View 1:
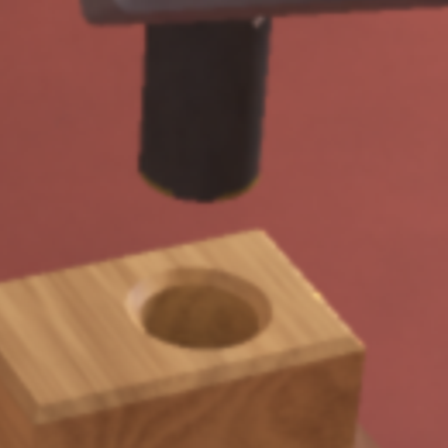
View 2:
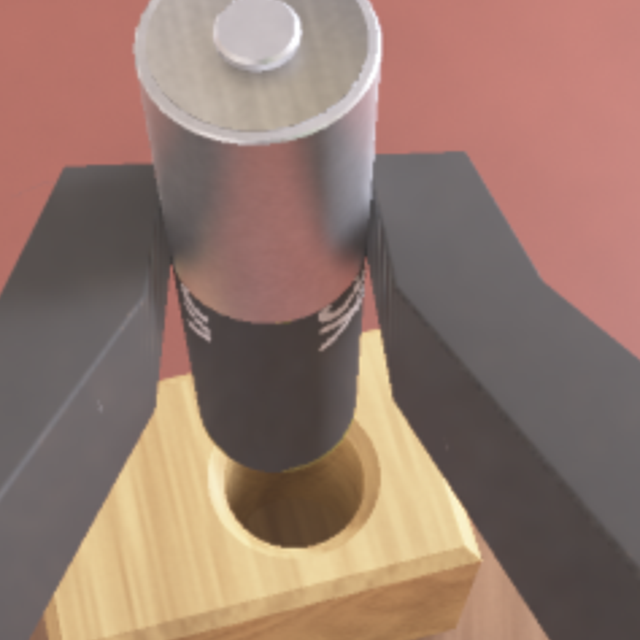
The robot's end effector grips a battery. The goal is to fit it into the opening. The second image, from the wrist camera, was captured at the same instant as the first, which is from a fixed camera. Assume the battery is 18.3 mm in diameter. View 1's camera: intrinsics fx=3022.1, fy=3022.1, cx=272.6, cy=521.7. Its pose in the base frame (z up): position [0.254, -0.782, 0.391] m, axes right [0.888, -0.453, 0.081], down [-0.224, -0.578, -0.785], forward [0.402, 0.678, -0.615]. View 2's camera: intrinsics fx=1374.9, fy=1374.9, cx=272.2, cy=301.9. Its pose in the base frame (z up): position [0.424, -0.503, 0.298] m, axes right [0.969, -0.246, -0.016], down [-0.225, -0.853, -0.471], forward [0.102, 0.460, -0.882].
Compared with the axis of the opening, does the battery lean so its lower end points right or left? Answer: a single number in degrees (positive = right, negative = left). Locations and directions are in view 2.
1
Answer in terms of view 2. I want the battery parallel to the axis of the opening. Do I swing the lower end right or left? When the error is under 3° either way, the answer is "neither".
neither
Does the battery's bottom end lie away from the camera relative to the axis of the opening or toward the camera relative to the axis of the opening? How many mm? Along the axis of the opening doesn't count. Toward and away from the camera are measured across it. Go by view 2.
toward, 0.2 mm
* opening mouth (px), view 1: (199, 307)
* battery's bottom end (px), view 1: (198, 171)
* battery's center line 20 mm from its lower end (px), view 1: (206, 54)
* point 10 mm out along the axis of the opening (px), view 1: (204, 253)
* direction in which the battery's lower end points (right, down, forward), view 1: [-0.07, 0.78, 0.62]
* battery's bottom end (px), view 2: (277, 399)
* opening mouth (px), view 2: (294, 475)
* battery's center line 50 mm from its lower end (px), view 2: (263, 154)
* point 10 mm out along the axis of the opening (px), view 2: (293, 446)
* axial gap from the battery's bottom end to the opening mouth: 24.9 mm
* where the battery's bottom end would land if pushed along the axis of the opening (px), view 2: (279, 476)
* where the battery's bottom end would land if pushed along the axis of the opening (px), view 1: (188, 309)
